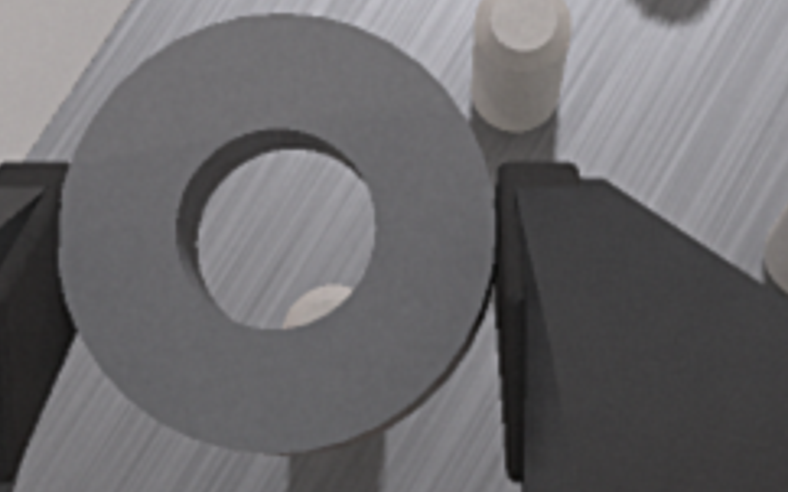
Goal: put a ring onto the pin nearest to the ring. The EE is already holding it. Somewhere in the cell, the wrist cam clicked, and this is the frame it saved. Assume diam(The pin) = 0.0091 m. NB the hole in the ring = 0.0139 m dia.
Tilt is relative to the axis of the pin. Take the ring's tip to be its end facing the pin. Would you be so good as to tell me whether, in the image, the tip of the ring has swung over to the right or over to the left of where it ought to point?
It has swung 3° over to the right.

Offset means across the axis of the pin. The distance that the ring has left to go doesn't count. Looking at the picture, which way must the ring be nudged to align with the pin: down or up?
Down

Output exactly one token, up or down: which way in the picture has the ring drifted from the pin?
up

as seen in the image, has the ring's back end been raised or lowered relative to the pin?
it's been lowered.

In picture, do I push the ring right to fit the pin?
Yes
